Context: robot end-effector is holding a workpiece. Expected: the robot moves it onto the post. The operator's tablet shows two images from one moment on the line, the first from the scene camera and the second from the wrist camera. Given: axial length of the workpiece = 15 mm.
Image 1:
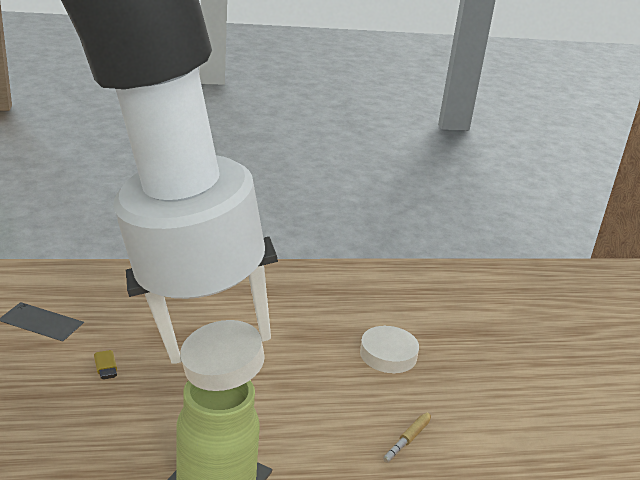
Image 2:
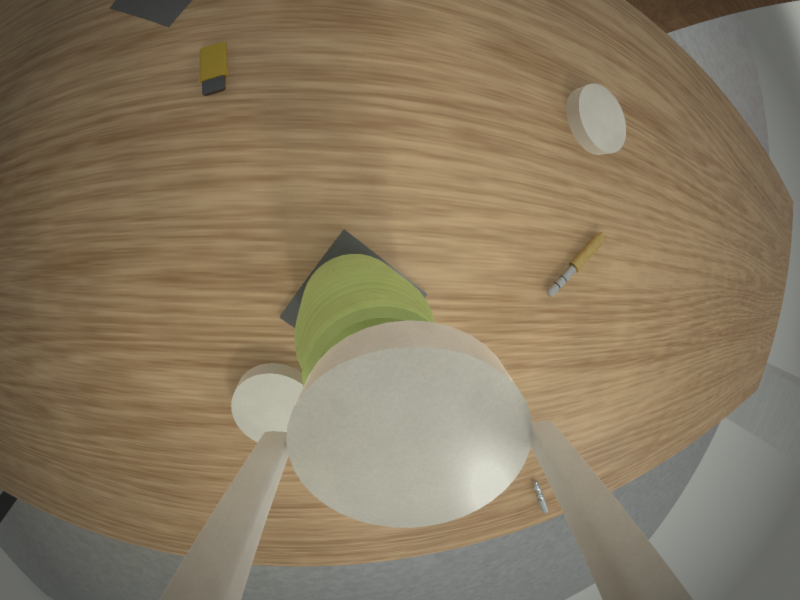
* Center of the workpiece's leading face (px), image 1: (224, 362)
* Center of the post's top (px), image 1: (219, 390)
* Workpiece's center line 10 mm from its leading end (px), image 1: (222, 351)
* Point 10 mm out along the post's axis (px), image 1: (219, 379)
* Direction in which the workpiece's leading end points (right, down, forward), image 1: [0.11, 0.83, 0.55]
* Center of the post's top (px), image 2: (380, 378)
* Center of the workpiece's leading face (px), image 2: (408, 421)
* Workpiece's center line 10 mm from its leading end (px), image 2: (410, 446)
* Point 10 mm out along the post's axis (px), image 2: (386, 394)
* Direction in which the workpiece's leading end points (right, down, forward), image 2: [-0.02, -0.27, 0.96]
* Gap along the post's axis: 25 mm
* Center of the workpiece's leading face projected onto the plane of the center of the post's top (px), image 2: (389, 377)
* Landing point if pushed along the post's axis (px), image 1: (223, 389)

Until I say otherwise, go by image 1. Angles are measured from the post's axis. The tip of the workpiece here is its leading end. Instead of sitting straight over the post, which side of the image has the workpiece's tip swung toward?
Right

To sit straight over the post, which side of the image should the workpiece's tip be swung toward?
Left

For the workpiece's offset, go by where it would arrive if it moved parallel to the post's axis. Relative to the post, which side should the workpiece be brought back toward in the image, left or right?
Left

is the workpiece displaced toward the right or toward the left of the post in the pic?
toward the right

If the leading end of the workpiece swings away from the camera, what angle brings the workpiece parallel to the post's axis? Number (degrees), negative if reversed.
-3.0

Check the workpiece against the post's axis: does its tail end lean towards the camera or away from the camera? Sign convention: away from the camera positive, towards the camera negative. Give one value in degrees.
-3.0

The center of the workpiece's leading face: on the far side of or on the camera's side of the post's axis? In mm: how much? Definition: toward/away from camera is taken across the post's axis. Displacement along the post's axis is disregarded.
0 mm
